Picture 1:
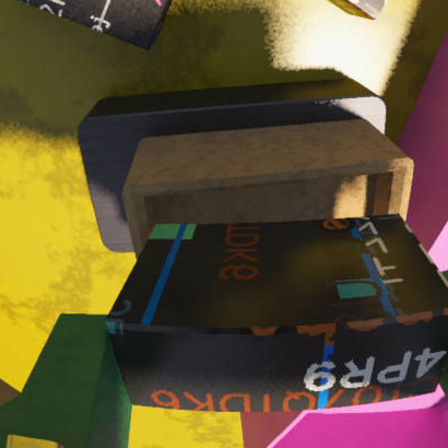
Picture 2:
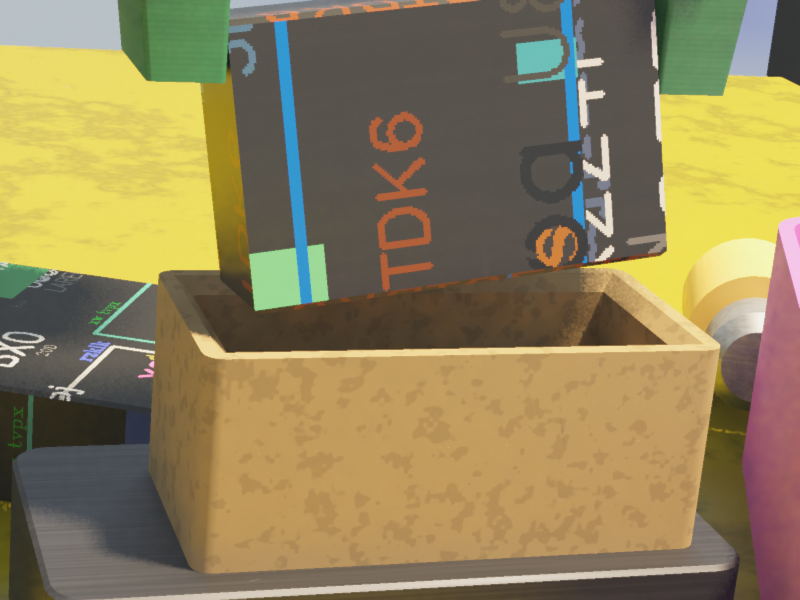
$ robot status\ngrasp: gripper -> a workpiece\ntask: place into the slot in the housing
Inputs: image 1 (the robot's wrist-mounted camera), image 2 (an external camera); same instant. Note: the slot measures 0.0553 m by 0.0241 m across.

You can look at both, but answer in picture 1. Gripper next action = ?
Tilt the workpiece's rear end 6° right and 9° to the far side, pivoting on its leading end. Move the workpiece 2.0 mm to the near side. Then slide it straight in.
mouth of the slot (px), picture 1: (276, 237)
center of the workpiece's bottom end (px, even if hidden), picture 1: (279, 260)
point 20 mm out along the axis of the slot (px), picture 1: (294, 299)
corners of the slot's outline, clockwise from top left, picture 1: (142, 201), (397, 175), (384, 259), (159, 287)
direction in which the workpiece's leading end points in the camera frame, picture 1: [0.07, -0.21, 0.98]
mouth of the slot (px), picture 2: (435, 309)
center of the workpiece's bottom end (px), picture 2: (441, 270)
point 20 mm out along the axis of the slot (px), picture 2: (450, 150)
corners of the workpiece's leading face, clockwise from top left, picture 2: (227, 285), (601, 232), (660, 256), (259, 314)
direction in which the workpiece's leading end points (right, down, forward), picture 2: [0.08, 0.97, 0.22]
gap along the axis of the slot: 5.6 mm
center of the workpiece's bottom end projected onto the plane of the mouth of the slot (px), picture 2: (437, 314)
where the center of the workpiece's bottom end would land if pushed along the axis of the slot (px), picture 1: (274, 244)
